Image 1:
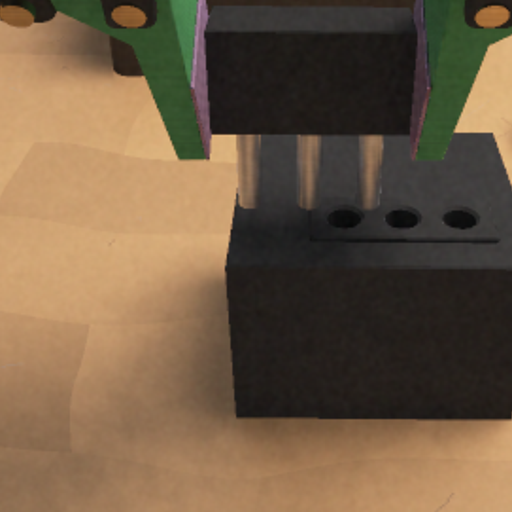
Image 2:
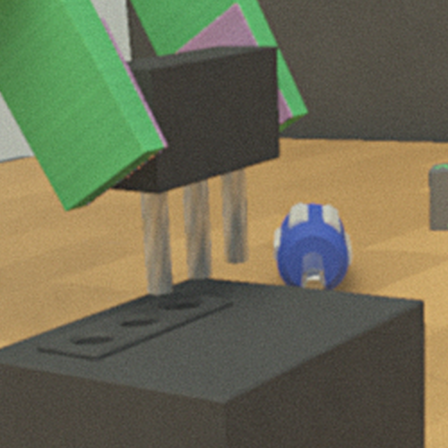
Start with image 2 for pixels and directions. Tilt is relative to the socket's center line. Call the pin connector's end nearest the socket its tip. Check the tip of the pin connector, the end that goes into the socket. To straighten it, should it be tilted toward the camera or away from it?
Toward the camera
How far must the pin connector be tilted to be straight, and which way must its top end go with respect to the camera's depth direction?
2 degrees, top end away from the camera
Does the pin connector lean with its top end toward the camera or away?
toward
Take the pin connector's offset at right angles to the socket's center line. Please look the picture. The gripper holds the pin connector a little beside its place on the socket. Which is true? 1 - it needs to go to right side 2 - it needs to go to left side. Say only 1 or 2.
2
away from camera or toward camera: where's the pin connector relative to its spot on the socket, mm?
away from camera, 15 mm
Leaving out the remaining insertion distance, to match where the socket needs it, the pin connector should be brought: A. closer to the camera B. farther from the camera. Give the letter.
A
